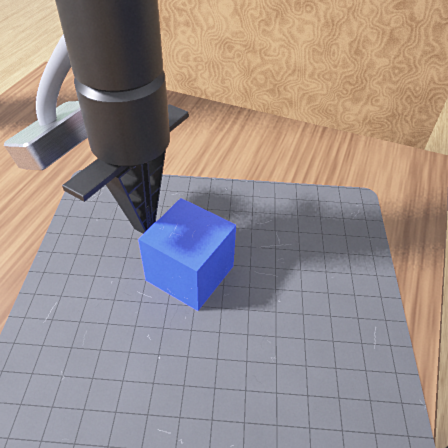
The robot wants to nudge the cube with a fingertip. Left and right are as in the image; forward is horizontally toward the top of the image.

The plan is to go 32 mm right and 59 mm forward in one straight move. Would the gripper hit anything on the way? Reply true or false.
false
